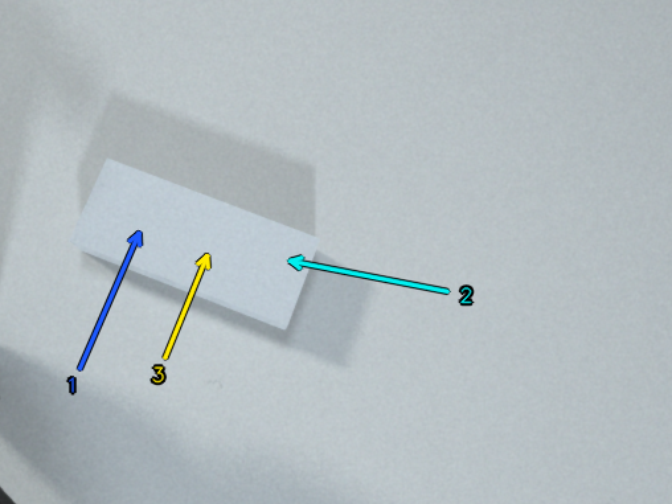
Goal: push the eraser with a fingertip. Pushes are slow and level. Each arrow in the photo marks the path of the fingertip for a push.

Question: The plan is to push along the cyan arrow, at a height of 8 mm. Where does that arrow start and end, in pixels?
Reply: From [447, 291] to [290, 260]

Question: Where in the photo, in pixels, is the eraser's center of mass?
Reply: [196, 244]

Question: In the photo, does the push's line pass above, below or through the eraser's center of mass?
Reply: Through it

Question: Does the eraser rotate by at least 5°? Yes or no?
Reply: No
